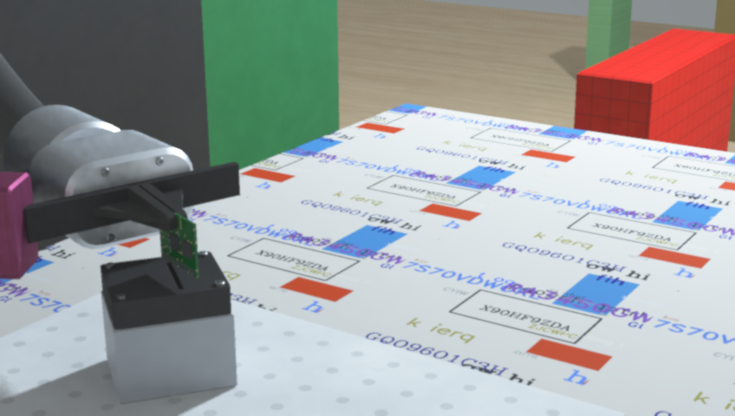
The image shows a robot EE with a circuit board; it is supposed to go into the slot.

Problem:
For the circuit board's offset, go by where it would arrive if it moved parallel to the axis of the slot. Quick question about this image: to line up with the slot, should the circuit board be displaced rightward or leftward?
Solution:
It should be displaced leftward.
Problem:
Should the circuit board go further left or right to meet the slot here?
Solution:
left
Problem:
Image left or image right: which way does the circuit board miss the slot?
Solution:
Image right
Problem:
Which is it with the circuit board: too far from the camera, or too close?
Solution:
Too close to the camera, 5.7 mm.
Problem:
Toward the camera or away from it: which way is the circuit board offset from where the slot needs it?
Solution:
Toward
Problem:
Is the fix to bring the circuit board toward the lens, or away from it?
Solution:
Away from the lens, 5.7 mm.
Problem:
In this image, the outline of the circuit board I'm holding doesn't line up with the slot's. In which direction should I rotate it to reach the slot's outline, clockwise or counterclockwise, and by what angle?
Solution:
Clockwise, 18.7°.
